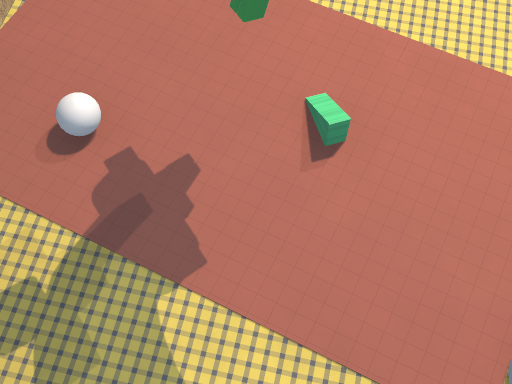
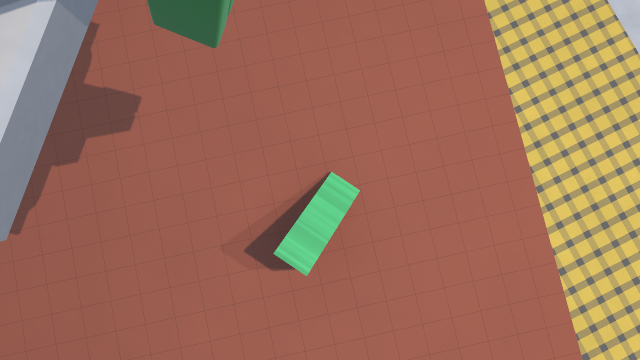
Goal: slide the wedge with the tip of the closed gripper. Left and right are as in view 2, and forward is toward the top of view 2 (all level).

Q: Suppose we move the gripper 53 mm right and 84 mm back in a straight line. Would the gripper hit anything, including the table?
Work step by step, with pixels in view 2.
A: Path of the gripper's tip: [195, 7] to [357, 264]
Height above the table: 141 mm to 141 mm
Nothing is in the way.
Answer: No.
